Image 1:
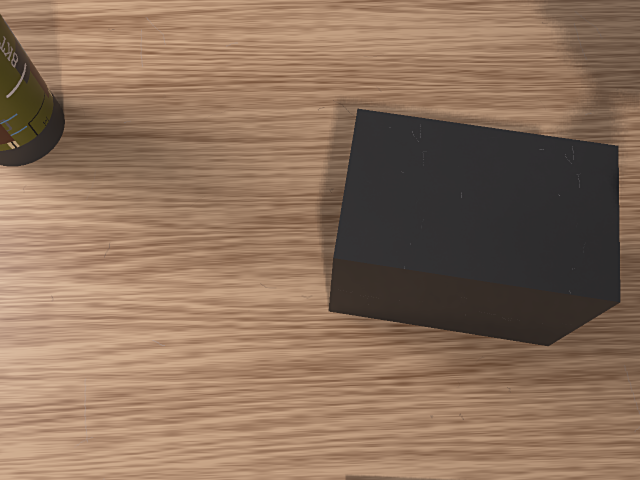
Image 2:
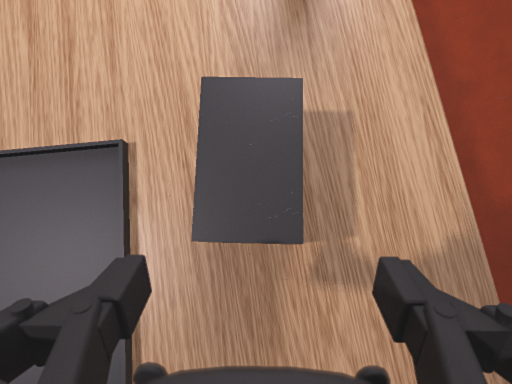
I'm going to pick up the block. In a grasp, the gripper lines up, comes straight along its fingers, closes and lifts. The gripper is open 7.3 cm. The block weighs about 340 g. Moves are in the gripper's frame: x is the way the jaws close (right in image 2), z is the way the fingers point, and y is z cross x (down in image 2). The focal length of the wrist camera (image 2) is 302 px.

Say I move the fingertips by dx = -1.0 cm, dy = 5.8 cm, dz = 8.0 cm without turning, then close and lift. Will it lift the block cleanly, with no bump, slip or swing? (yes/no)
no

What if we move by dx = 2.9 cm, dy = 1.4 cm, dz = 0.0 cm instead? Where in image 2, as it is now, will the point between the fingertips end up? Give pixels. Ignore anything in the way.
(345, 307)

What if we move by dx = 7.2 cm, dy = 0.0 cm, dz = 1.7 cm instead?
(454, 244)
